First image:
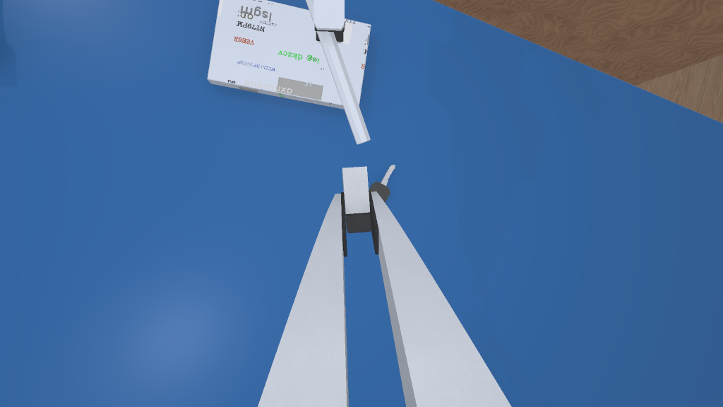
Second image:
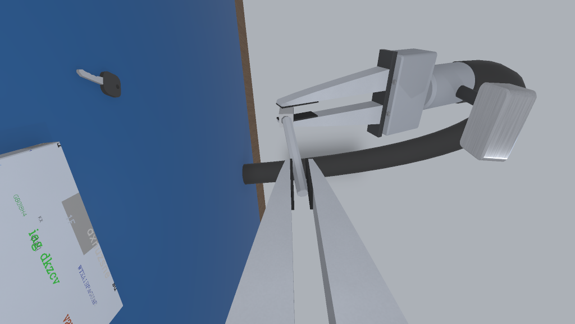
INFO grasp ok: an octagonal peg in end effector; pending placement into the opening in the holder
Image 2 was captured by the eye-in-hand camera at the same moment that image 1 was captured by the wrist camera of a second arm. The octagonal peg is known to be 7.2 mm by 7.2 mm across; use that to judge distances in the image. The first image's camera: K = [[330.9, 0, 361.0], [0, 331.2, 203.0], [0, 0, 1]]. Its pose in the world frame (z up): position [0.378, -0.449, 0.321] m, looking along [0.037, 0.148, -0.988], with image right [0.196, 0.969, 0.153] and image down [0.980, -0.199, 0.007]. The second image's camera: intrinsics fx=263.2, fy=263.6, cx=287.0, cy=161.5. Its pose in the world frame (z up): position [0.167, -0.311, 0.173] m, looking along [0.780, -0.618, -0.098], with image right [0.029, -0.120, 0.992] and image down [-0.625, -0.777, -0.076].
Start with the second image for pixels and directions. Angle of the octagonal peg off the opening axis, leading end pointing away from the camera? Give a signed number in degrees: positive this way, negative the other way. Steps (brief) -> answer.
If it were straight, the octagonal peg would be seen about 23° from end-on
It's seen about 39° from end-on
Its back end leans 39 - 23 = 16° away from the camera, so its leading end points toward the camera
Answer: -16
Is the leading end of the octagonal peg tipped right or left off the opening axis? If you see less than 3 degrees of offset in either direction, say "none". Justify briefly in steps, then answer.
Leading end at [286, 120]
50 mm back along its center line: [296, 165]
If it were straight, that would be at [284, 149]
The difference has a component of 14.2 px right
At about 1.5 px/mm, that's 14.2 / 1.5 = 9.5 mm
Its back end leans asin(9.5 / 50) = 11° that way, so its leading end points left
Answer: Left
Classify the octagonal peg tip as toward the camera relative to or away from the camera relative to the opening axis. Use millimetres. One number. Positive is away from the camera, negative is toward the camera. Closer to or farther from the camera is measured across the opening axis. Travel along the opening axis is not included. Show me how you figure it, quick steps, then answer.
The second image: leading end at [286, 120], opening at [286, 120]
The first image: leading end at [363, 142], opening at [354, 168]
Let g be the gap along the axis, d the offset away from the second image's camera, and s the offset to the right in the second image
s ≈ 0.5 mm
In the second image it looks -0.5 mm out along the axis: 0.39 g + 0.92 d = -0.5
In the first image it looks 12.8 mm out along the axis: 1.0 g + 0.07 s = 12.8
Solving: g = 12.8 mm, d = -6.0 mm
Answer: -6.0
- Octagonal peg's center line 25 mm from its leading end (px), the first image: [346, 93]
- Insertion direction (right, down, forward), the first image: [0.07, 1.00, 0.03]
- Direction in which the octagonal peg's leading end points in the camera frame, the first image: [0.34, 0.92, 0.21]
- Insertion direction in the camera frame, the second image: [0.03, -0.52, 0.85]
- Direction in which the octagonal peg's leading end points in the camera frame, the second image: [-0.14, -0.73, 0.67]
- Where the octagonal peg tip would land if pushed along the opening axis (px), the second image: [287, 114]
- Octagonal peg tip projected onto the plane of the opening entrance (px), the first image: [365, 167]
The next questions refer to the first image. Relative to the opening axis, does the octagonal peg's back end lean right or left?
Left
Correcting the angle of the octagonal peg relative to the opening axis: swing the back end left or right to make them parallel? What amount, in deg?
Right, 16 degrees
